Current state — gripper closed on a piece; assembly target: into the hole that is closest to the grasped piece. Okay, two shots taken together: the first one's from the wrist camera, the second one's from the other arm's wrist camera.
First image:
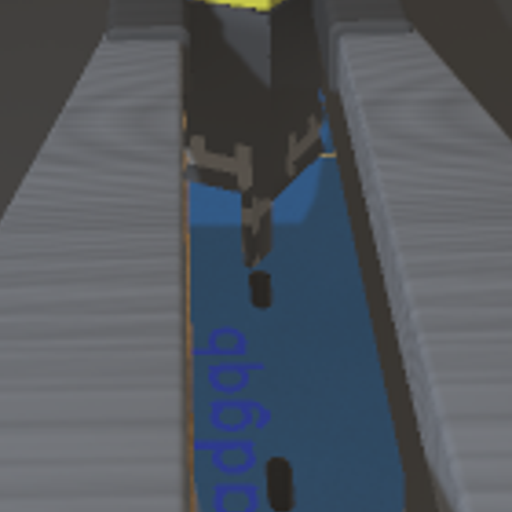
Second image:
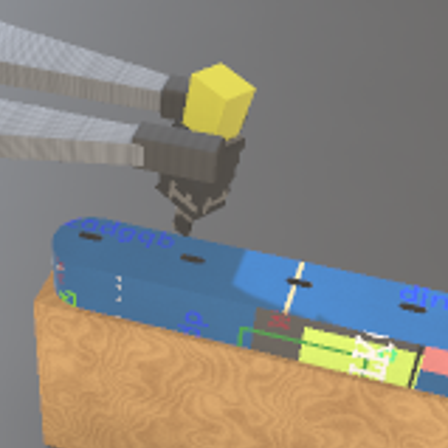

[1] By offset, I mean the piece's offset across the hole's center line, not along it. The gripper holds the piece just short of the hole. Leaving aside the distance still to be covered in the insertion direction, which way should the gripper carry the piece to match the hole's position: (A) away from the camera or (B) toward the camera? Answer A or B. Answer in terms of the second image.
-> B
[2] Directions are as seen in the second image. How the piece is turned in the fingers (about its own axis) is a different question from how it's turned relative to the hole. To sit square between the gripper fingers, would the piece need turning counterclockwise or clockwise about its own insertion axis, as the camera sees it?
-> Counterclockwise
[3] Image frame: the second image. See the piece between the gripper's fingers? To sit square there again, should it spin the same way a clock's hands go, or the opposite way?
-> It should spin the opposite way to a clock's hands, by 29°.
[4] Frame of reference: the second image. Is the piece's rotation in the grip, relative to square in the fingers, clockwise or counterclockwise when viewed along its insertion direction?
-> Clockwise
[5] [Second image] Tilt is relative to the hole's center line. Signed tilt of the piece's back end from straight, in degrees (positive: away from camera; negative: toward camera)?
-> -3°
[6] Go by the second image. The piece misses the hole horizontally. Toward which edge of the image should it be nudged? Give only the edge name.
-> right
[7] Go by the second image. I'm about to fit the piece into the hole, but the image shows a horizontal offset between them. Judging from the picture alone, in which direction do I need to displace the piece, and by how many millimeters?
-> Right, 4 mm.
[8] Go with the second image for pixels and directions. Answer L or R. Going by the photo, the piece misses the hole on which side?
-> L
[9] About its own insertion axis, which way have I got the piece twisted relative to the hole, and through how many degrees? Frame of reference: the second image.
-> Clockwise, through 29 degrees.
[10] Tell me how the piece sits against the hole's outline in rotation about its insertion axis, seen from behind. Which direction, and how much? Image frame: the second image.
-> Clockwise, 29 degrees
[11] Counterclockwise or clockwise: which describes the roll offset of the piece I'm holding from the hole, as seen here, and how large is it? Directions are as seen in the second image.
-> Clockwise, 29°.
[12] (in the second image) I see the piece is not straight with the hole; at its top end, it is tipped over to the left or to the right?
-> It is tipped to the right.
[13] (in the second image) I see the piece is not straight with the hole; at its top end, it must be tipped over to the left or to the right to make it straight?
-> It must be tipped to the left.
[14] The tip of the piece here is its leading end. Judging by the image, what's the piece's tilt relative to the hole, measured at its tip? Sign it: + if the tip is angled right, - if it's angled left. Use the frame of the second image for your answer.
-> -10°
